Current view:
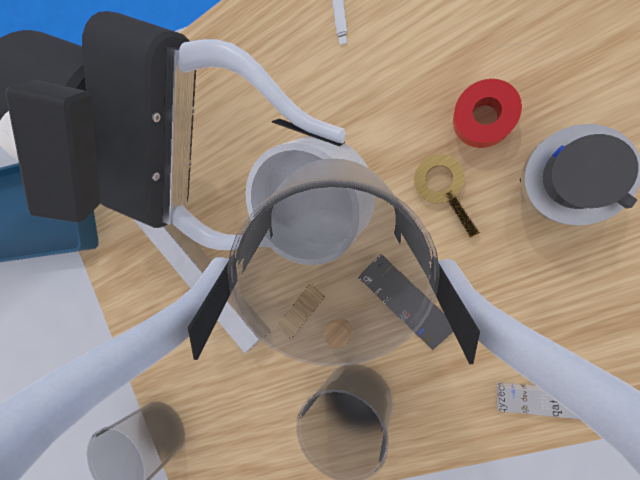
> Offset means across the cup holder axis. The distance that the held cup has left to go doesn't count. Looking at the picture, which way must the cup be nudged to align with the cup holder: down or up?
Down
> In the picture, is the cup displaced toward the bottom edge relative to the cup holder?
No
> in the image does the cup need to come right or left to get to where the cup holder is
left
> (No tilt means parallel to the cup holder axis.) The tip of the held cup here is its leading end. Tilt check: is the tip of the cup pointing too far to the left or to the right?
left
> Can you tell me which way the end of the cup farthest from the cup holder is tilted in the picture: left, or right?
Right
